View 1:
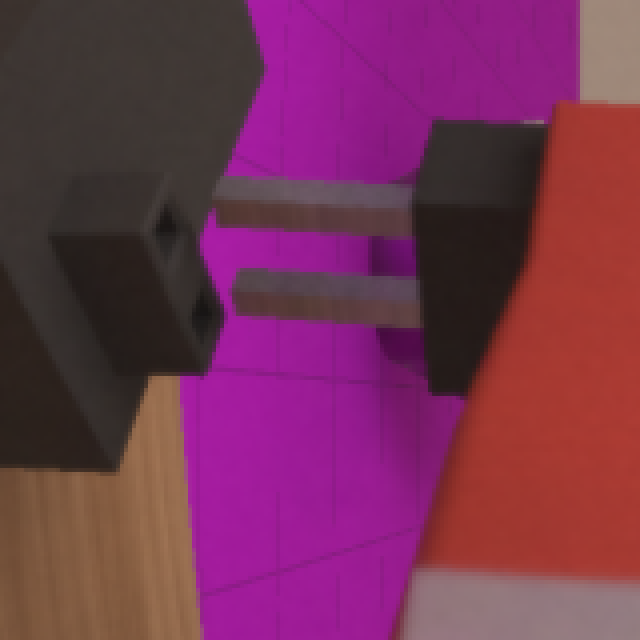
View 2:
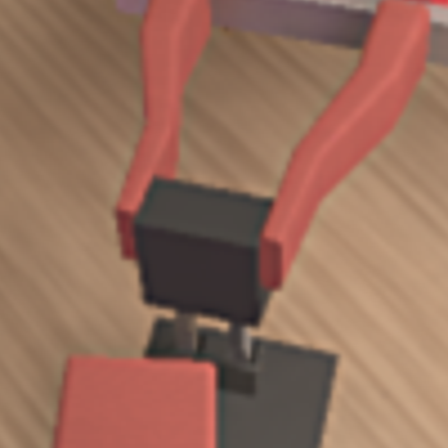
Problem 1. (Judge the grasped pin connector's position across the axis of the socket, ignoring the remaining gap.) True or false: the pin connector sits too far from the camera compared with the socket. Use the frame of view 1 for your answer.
True
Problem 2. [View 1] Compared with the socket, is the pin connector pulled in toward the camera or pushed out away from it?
Pushed out
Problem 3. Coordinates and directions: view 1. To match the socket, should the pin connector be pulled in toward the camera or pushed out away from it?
Pulled in
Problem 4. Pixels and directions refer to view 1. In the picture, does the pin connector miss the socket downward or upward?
It misses upward in the picture.
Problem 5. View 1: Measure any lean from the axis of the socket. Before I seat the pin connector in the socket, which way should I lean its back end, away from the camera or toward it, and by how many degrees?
Toward the camera, by 4 degrees.
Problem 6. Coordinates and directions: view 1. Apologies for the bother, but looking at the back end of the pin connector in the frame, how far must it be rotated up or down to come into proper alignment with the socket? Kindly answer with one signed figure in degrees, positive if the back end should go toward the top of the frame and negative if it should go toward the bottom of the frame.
+4°
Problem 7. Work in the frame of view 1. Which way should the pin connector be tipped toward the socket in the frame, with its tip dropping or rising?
dropping
